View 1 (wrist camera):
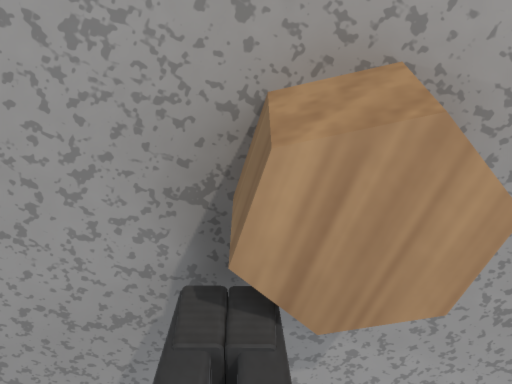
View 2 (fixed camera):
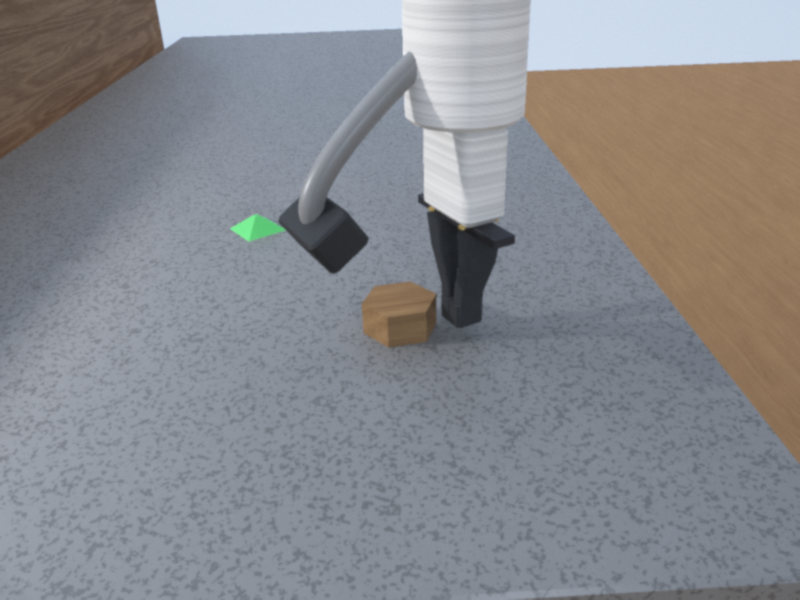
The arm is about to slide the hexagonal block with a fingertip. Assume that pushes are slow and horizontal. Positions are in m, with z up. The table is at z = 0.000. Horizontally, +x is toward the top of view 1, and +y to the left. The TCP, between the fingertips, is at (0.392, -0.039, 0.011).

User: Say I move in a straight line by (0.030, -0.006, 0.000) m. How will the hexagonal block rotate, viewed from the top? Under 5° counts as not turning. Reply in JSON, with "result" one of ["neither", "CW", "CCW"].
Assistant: {"result": "CW"}

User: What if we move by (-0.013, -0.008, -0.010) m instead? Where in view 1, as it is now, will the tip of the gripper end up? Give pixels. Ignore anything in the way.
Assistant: (261, 318)

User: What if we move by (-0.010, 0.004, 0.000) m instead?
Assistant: (213, 343)

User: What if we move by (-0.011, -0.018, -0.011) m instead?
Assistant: (302, 311)
